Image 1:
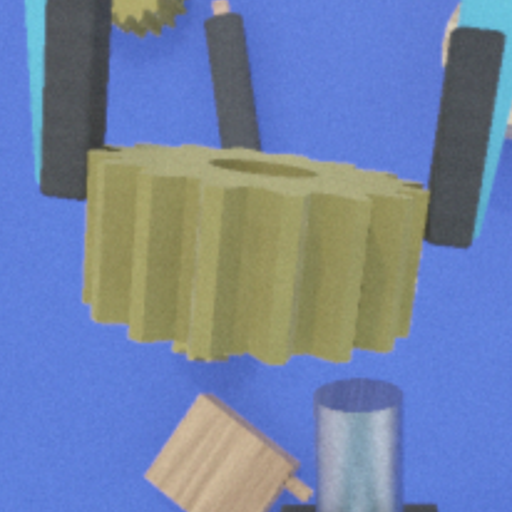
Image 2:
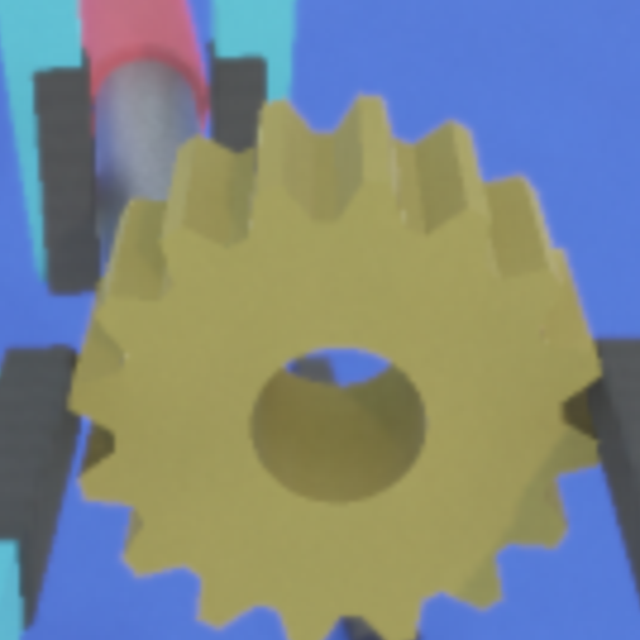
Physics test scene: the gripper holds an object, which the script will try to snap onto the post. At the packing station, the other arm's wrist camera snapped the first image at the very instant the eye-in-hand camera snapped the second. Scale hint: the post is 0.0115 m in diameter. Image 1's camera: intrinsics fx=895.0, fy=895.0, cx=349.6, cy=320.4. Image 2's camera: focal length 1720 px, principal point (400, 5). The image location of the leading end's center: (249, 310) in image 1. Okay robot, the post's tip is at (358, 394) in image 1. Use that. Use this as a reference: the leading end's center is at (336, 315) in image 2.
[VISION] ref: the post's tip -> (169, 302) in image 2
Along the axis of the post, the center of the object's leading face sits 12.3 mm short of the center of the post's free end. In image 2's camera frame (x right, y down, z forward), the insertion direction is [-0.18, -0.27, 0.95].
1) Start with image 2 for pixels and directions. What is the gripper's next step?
Swing the object's rear end 7.9 degrees right, pivoting on its leading end. Shift the object 13.2 mm left and 1.2 mm away from the camera. Then push it straight on.

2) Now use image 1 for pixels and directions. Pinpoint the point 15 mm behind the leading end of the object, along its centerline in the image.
(262, 183)

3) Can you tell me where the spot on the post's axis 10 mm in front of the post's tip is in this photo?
(358, 318)

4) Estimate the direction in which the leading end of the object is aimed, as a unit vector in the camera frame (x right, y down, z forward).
[-0.12, 0.95, 0.27]

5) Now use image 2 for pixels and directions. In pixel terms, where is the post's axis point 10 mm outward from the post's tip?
(175, 355)

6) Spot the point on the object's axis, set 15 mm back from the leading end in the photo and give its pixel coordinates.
(338, 413)

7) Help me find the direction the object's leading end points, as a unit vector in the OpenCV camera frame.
[-0.05, -0.30, 0.95]

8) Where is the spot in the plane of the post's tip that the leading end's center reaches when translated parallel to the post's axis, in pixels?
(315, 253)

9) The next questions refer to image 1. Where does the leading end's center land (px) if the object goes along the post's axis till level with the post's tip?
(254, 406)

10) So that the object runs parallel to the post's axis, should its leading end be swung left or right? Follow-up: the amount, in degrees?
right, 7.8 degrees
